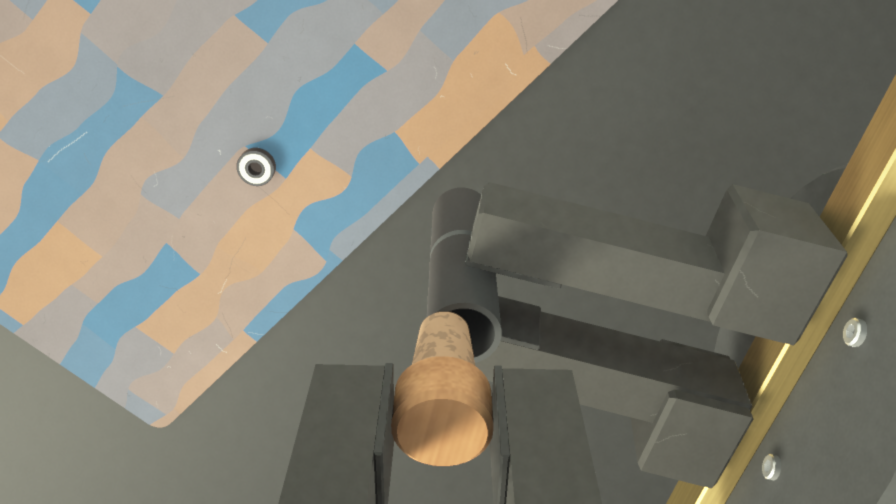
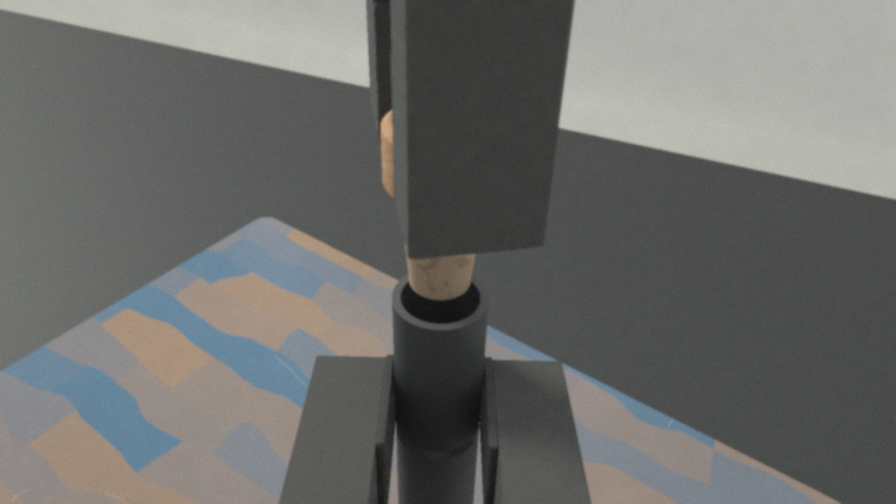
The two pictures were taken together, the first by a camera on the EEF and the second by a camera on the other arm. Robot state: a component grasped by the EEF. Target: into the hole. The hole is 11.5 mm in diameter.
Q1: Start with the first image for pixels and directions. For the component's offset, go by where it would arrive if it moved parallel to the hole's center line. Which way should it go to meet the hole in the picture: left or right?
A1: Right

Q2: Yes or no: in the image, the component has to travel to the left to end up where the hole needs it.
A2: No

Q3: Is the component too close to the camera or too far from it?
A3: Too close

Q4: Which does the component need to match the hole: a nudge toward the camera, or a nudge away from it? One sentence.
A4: It needs a nudge away from the camera.

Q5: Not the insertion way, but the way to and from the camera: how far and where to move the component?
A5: 1 mm farther from the camera
